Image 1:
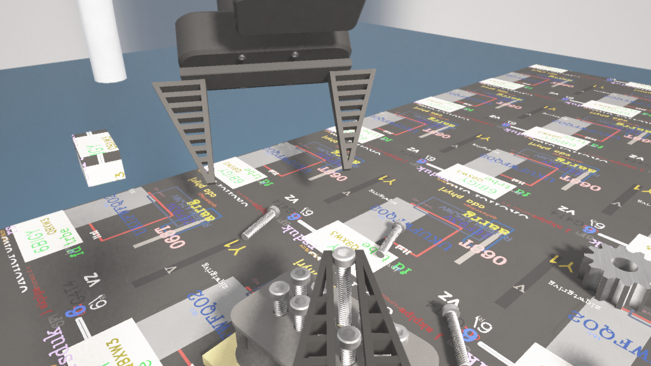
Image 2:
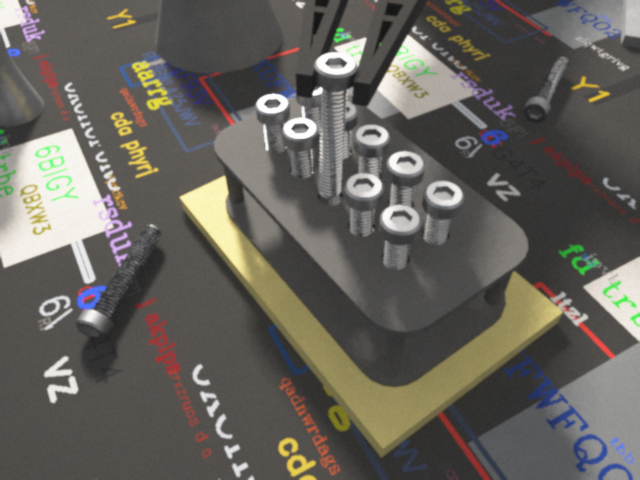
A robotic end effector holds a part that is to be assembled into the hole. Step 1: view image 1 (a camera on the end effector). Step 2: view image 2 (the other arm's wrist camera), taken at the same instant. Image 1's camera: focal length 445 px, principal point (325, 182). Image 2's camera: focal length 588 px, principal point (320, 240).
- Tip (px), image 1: (344, 322)
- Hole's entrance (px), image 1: (343, 324)
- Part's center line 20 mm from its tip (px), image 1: (344, 288)
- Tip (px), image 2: (329, 191)
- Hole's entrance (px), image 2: (330, 196)
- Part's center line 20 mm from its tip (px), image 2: (332, 131)
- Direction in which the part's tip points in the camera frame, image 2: [-0.03, 0.66, 0.75]
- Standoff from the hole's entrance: 1 mm
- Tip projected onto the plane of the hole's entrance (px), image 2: (329, 195)
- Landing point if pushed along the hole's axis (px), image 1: (344, 325)
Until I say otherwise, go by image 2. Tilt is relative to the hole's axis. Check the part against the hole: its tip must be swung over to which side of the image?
Right
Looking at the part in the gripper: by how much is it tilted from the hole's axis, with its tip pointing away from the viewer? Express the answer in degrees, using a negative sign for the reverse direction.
0
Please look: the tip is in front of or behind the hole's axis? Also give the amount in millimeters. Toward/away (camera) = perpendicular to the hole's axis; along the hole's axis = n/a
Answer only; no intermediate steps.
0 mm
